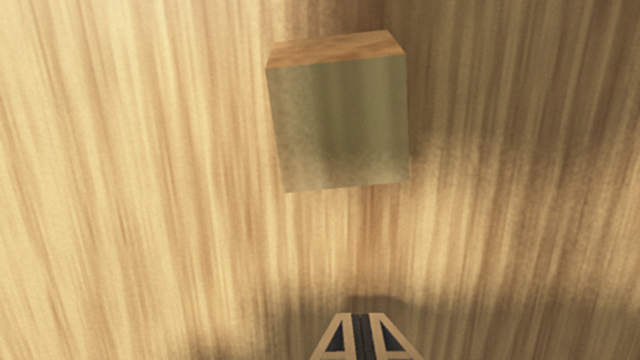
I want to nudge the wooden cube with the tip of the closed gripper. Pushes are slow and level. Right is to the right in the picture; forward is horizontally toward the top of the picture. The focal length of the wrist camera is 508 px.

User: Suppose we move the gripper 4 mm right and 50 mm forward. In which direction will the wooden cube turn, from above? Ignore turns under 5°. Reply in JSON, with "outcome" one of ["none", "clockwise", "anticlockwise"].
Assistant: {"outcome": "anticlockwise"}
